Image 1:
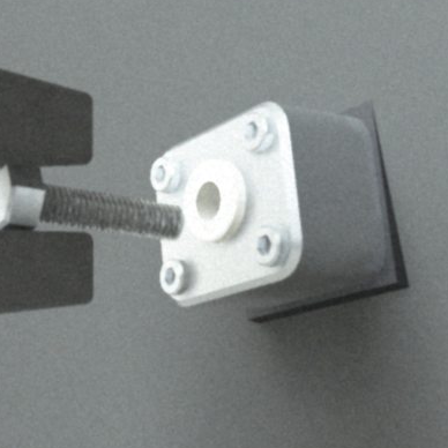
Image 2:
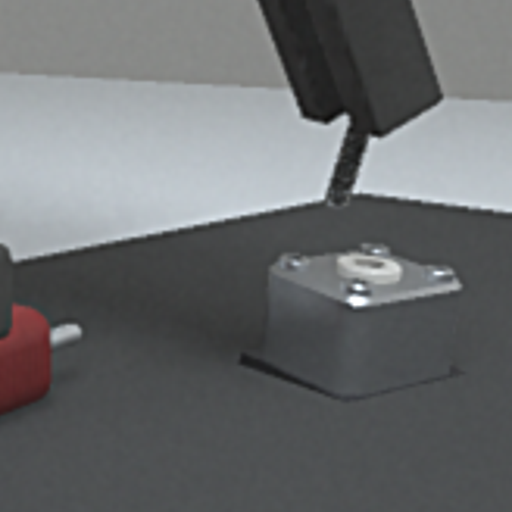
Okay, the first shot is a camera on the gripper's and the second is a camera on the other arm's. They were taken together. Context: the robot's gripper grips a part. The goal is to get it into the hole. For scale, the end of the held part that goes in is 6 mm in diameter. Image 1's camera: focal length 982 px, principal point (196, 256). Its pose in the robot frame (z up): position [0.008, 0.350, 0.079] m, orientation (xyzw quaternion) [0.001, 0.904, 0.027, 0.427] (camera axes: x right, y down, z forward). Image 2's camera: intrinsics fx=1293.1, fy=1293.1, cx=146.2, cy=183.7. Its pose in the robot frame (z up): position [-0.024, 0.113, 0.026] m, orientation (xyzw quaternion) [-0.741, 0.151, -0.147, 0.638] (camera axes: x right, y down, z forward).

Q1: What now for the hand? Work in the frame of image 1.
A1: Swing the part's tail end 4° toward the bottom of the picture and 10° nearer to the camera, pivoting on its tip. Move the part 4.2 mm toward the top of the picture and 7.8 mm further from the camera. Then slide it straight in.
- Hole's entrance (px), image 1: (208, 201)
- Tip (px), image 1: (176, 223)
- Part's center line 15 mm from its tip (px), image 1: (89, 210)
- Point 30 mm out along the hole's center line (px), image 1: (56, 186)
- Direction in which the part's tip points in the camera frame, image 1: [0.87, 0.12, 0.47]
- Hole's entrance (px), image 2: (369, 263)
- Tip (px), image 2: (335, 205)
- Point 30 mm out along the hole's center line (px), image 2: (385, 130)
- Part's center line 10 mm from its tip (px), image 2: (348, 162)
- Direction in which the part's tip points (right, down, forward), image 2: [-0.27, 0.94, 0.21]
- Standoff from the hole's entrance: 12.3 mm
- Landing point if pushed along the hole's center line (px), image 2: (328, 258)
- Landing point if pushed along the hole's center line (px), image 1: (234, 228)
